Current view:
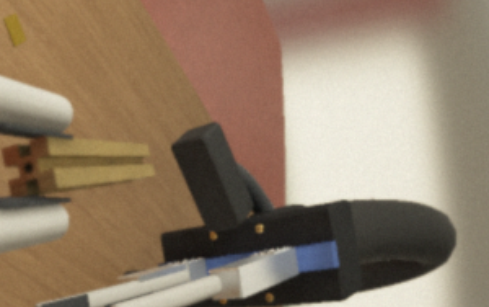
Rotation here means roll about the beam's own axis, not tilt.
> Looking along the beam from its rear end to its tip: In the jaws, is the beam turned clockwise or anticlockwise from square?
anticlockwise
